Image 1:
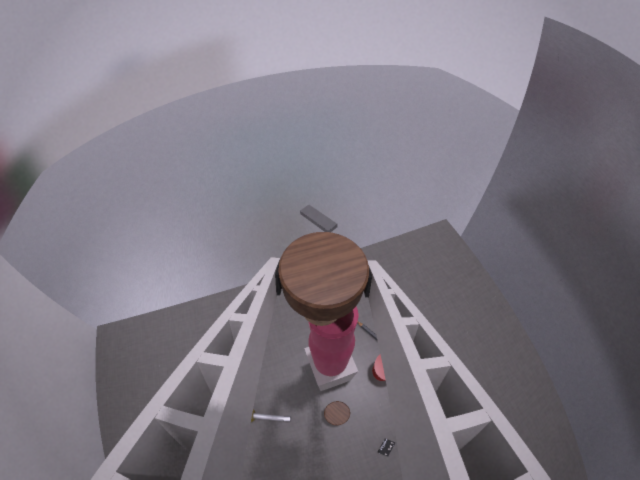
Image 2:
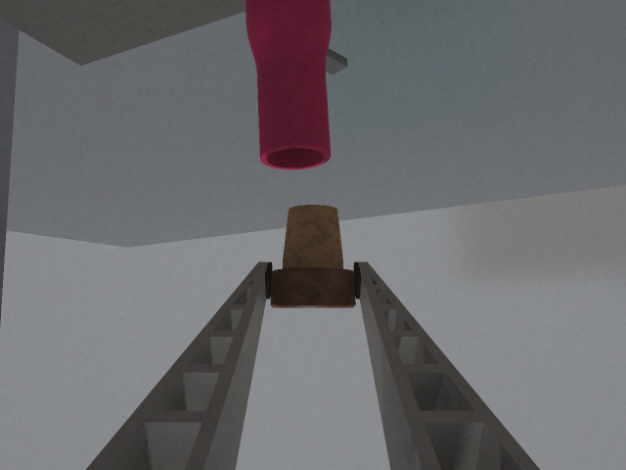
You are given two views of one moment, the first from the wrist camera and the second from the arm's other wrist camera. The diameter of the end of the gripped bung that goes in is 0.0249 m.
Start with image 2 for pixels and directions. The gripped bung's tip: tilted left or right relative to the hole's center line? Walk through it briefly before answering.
Tip at x=312, y=210
30 mm back along its center line: x=312, y=281
If it were straight, that would be at x=316, y=281
The difference has a component of 3.9 px left
At about 2.43 px/mm, that's 3.9 / 2.43 = 1.6 mm
Its rear end leans asin(1.6 / 30) = 3° that way, so its tip points right
Answer: right

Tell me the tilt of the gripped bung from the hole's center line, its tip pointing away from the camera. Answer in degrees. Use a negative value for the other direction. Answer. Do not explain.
0

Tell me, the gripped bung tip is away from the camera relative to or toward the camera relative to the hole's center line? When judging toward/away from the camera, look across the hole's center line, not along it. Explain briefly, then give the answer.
Image 2: tip at x=312, y=210, hole at x=295, y=158
Image 1: tip at x=321, y=307, hole at x=332, y=314
Let g be the gap along the axis, d the offset away from image 2's camera, and s the offset to the right in image 2
s ≈ 6.3 mm
In image 2 it looks 21.6 mm out along the axis: 0.94 g + 0.33 d - 0.01 s = 21.6
In image 1 it looks 3.6 mm out along the axis: 0.36 g + 0.93 d - 0.03 s = 3.6
Solving: g = 25.0 mm, d = -5.6 mm
Answer: toward
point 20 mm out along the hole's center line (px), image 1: x=333, y=301
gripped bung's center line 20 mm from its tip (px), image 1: x=322, y=289
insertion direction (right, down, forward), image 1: [0.03, 0.62, 0.78]
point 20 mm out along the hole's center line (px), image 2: x=297, y=202
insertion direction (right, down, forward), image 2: [-0.05, -0.99, 0.16]
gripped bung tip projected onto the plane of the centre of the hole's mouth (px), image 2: x=309, y=153
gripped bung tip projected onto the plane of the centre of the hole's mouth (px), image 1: x=322, y=322

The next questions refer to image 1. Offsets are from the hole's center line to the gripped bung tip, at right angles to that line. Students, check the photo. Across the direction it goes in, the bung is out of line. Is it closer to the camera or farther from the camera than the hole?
Closer

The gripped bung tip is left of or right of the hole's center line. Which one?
left

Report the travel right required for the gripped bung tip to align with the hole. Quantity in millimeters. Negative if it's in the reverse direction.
6.5
